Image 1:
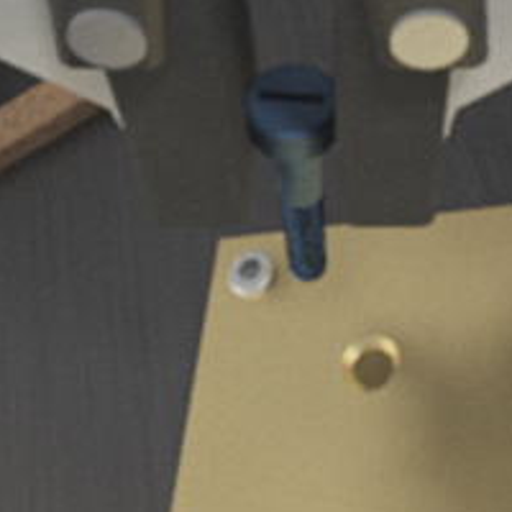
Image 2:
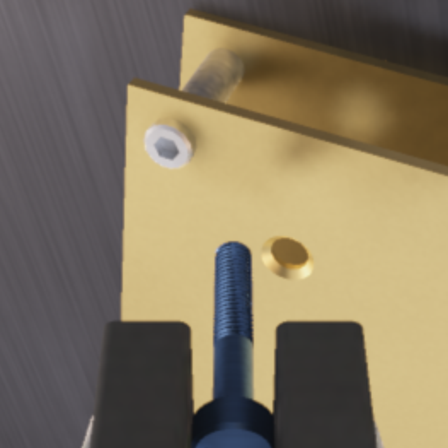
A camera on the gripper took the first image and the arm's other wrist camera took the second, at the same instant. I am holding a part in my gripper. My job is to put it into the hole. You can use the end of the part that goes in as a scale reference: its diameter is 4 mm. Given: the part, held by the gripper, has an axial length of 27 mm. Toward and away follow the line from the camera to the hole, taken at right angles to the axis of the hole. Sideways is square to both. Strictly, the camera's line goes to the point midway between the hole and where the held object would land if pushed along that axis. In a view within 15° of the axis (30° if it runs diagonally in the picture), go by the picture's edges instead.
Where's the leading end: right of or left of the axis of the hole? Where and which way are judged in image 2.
Left
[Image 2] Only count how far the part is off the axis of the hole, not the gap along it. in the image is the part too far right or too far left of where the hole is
too far left
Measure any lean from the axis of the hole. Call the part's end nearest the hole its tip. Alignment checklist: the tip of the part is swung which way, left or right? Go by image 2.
left
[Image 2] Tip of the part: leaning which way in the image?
Left
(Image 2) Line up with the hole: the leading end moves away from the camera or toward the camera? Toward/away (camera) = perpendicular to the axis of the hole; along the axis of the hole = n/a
Away
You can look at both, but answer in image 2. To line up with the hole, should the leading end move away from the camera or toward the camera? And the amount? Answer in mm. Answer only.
6 mm away
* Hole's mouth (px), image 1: [369, 363]
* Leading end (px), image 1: [308, 266]
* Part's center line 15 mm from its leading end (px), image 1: [299, 181]
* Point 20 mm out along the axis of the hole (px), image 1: [291, 272]
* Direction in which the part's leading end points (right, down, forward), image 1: [0.00, 0.51, 0.86]
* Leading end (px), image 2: [233, 254]
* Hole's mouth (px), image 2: [287, 258]
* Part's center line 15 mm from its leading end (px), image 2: [233, 357]
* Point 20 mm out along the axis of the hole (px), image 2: [226, 378]
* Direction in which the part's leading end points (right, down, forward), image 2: [0.00, -0.67, 0.75]
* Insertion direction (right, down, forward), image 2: [0.34, -0.62, 0.71]
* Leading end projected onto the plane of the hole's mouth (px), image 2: [262, 202]
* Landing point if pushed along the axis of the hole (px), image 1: [342, 307]
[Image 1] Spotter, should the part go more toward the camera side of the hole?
Yes
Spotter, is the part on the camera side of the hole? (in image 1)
No
